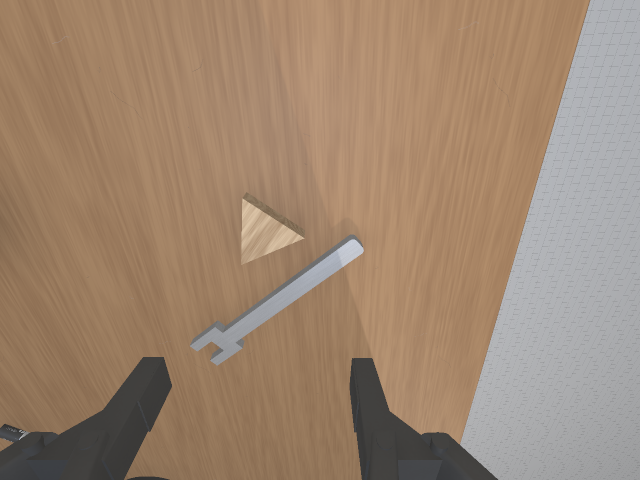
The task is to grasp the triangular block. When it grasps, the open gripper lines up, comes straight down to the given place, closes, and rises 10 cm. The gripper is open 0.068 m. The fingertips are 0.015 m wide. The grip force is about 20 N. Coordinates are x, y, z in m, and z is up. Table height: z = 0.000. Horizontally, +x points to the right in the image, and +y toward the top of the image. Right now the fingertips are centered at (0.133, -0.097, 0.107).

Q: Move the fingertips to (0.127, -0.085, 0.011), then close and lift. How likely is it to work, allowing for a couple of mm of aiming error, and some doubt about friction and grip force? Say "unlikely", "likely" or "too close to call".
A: too close to call
